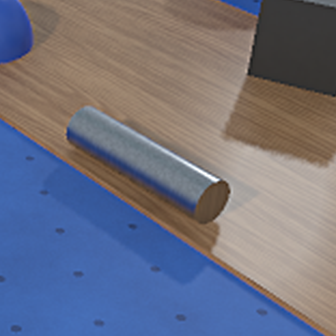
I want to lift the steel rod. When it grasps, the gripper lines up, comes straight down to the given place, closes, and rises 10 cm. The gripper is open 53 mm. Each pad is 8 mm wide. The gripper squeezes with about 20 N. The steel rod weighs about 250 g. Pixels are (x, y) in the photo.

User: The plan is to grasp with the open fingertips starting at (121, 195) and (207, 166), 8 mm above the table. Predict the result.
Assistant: It's held firmly, and lifts cleanly.
